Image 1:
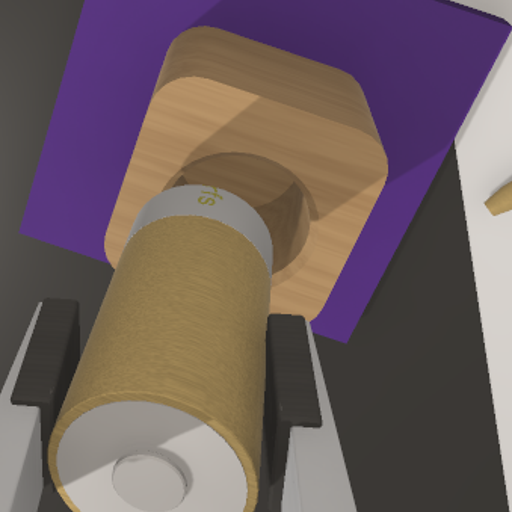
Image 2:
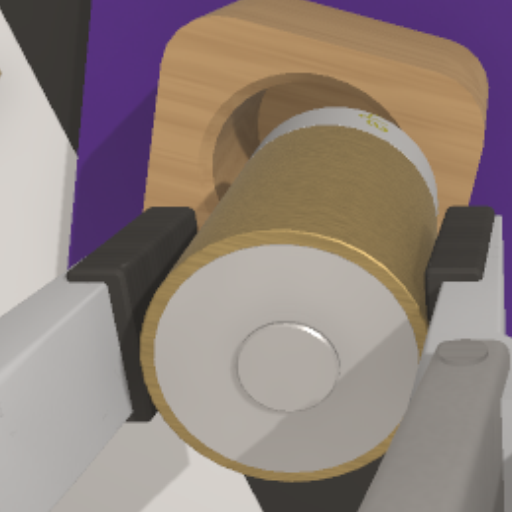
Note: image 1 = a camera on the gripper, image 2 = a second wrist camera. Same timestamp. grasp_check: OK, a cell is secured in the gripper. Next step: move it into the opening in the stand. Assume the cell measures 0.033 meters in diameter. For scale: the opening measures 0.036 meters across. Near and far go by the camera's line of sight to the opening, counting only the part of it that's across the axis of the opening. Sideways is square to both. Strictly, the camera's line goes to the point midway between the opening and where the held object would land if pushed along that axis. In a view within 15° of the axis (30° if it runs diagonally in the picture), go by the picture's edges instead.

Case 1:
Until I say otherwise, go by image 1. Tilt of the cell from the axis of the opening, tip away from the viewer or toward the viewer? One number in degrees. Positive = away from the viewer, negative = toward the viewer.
0
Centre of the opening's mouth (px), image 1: [235, 225]
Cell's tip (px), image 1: [200, 246]
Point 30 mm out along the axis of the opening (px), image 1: [232, 307]
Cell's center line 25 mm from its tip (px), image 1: [184, 319]
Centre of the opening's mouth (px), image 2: [309, 181]
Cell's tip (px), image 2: [342, 199]
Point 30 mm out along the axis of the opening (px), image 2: [271, 237]
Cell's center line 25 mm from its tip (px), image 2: [326, 251]
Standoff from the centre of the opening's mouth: 11 mm
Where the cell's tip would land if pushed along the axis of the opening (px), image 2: [352, 182]
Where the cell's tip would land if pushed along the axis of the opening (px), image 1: [203, 221]
